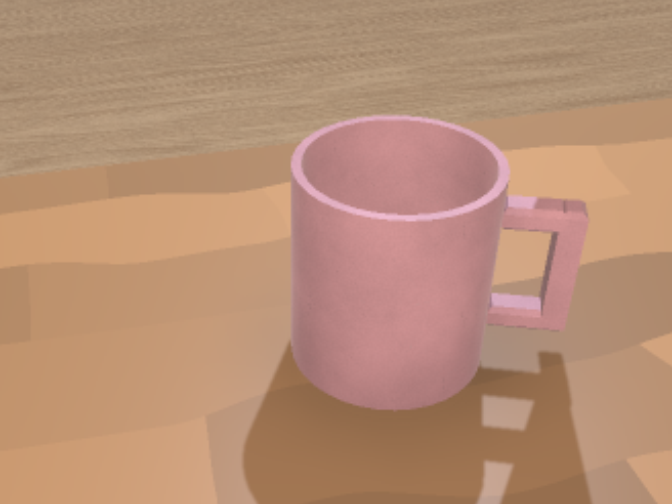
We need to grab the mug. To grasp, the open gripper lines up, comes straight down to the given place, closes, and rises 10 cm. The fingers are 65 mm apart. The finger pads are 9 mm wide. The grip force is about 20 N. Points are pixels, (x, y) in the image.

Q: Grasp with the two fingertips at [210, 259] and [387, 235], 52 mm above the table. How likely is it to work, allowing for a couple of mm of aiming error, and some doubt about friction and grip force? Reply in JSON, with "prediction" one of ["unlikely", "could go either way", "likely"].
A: {"prediction": "likely"}
